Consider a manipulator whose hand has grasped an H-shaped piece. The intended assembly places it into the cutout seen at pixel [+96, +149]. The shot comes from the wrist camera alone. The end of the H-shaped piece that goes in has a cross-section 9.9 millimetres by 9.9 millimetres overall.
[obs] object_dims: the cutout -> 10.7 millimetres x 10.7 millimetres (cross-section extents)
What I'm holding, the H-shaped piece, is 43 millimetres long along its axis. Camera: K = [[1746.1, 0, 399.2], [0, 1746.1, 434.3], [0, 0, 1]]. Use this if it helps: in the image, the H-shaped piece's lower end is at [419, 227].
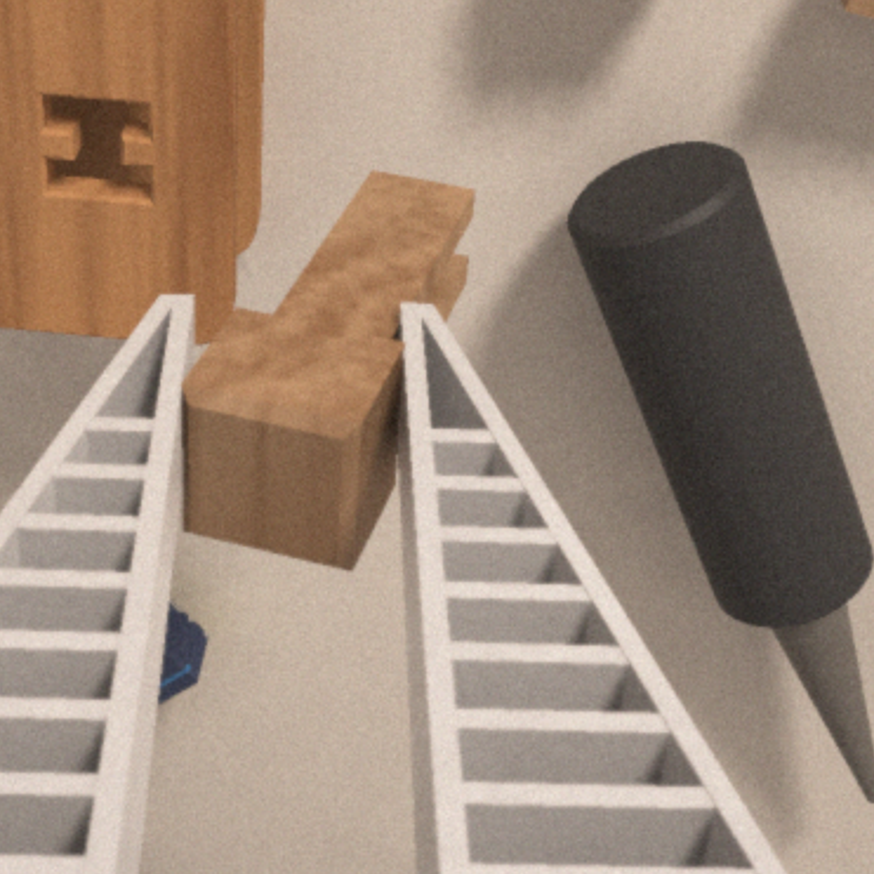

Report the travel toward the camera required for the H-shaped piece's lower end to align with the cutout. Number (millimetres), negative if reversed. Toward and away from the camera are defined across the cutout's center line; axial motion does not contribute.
-10.9
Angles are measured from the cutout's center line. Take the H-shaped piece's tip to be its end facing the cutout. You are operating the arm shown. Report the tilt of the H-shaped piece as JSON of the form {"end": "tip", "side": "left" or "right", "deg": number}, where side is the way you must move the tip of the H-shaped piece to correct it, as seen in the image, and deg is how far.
{"end": "tip", "side": "left", "deg": 12}
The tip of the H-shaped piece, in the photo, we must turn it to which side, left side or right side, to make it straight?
left
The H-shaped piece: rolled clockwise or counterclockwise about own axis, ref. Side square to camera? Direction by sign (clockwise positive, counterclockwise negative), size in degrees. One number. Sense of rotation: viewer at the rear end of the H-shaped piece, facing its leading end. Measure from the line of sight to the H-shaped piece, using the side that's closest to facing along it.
-23
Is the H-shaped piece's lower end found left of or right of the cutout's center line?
Right
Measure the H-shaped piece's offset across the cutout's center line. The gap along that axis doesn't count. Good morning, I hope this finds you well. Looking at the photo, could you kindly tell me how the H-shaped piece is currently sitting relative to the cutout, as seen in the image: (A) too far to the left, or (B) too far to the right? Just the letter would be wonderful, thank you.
B
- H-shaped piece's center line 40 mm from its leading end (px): [276, 465]
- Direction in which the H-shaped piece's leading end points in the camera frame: [0.28, -0.55, 0.79]
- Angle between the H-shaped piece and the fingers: 18°
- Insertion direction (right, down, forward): [0.07, -0.57, 0.82]
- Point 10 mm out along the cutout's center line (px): [74, 195]
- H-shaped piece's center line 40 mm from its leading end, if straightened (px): [386, 480]
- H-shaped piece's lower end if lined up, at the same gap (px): [63, 218]
